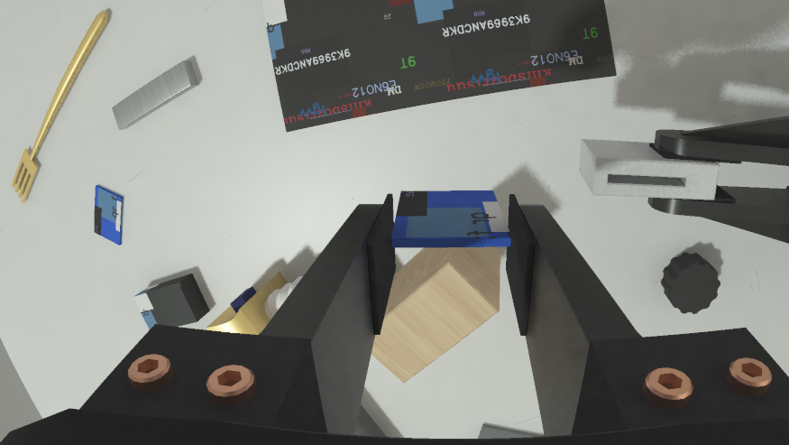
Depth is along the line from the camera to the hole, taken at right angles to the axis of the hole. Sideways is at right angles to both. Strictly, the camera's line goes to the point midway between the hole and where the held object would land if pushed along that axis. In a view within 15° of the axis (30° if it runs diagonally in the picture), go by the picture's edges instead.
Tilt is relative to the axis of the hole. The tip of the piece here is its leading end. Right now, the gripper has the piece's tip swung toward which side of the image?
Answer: Left
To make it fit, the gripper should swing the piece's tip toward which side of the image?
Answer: Right
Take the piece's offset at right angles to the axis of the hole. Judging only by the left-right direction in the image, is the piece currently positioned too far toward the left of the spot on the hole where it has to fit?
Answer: Yes
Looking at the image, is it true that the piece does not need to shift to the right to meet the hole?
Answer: No
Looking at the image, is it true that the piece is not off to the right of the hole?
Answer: Yes
